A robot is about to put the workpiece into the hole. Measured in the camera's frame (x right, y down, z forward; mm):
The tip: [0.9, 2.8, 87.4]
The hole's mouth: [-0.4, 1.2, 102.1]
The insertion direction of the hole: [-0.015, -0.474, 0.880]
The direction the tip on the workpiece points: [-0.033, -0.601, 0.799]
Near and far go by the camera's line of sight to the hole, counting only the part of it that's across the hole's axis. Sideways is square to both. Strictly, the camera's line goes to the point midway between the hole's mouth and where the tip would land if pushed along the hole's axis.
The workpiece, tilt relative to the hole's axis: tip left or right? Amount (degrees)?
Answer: 1° left
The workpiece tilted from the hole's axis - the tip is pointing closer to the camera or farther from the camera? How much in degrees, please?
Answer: 9° closer
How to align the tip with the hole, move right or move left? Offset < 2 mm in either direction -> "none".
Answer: none
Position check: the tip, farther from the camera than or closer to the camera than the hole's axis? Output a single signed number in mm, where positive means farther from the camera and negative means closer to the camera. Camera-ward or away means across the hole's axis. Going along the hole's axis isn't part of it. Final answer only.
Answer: -5.5
